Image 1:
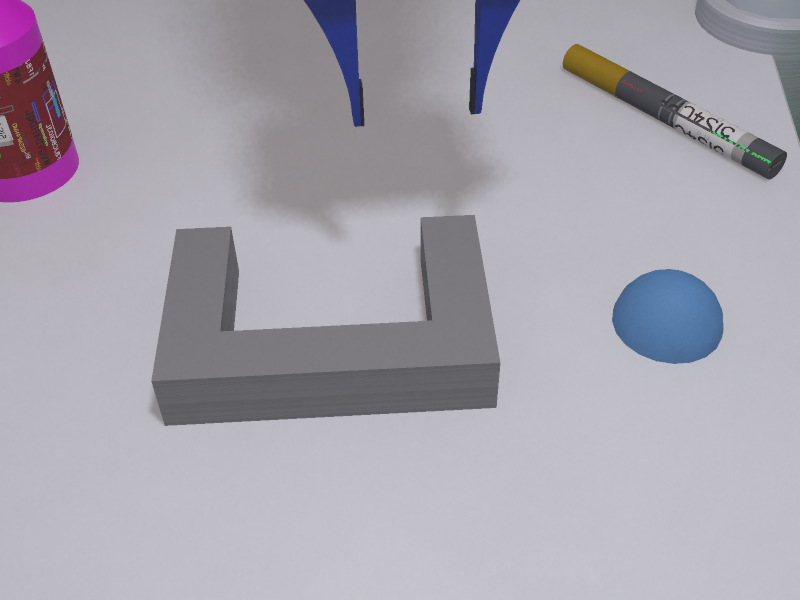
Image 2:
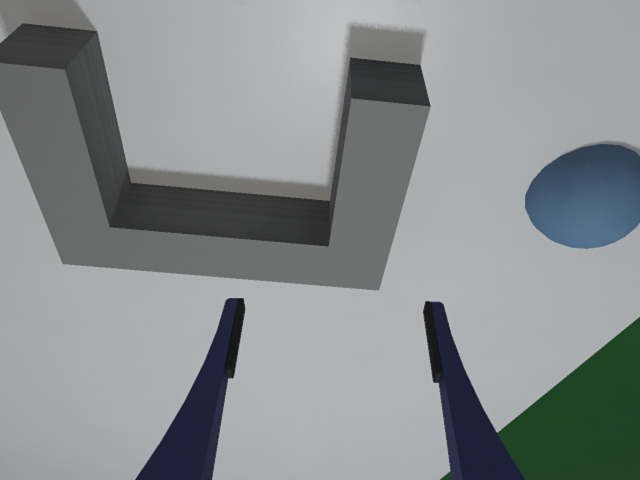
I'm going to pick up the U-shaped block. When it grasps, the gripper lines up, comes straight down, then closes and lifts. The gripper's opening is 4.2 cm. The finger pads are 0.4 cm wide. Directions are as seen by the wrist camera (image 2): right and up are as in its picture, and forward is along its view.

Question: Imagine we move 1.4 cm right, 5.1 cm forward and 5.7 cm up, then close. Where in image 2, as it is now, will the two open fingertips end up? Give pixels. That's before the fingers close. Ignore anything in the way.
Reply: (309, 115) and (434, 116)

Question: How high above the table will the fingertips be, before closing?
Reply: 1.6 cm

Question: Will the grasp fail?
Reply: No.

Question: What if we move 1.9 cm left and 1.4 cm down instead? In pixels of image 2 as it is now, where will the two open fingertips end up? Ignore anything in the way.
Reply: (166, 360) and (344, 364)

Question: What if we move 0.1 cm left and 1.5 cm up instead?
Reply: (239, 238) and (418, 240)
